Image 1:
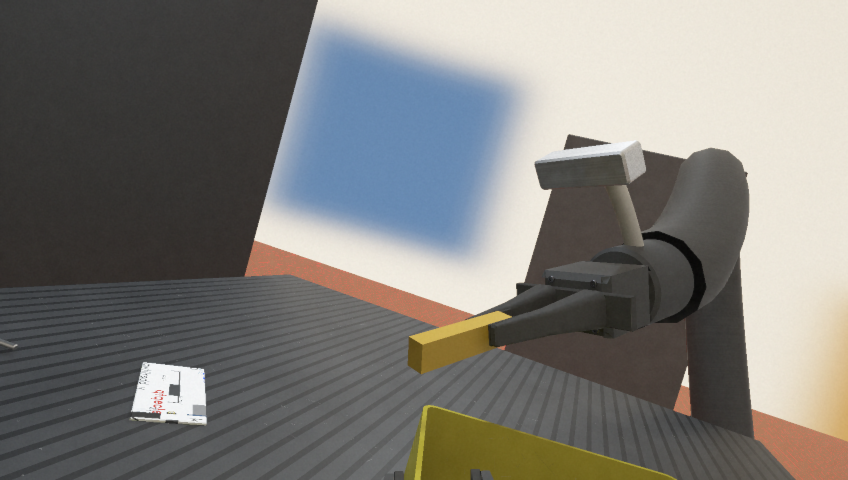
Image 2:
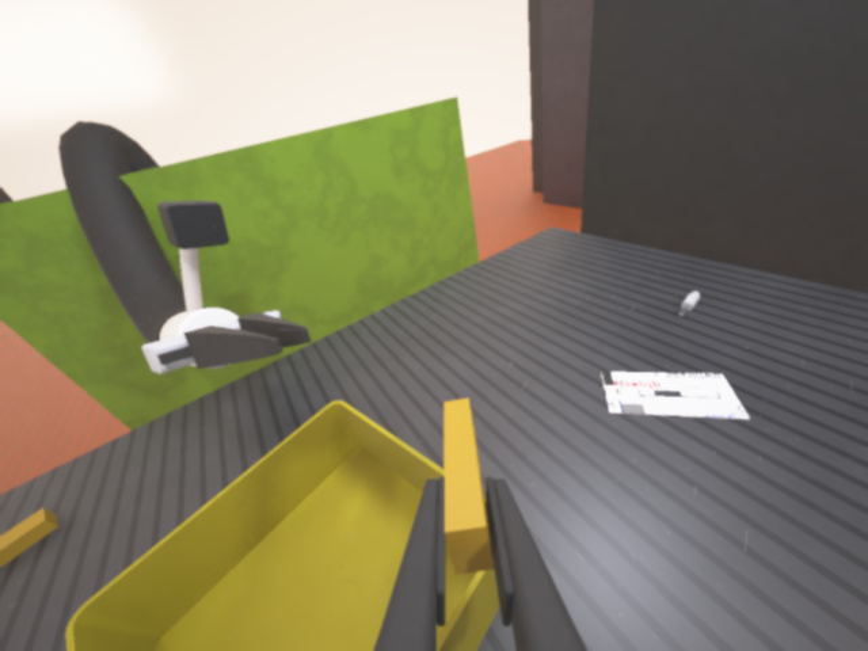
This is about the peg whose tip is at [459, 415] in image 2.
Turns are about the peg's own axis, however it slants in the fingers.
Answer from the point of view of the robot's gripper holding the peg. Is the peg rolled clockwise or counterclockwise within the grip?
counterclockwise
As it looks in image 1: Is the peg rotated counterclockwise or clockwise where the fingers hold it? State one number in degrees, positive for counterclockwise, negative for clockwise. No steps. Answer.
-11
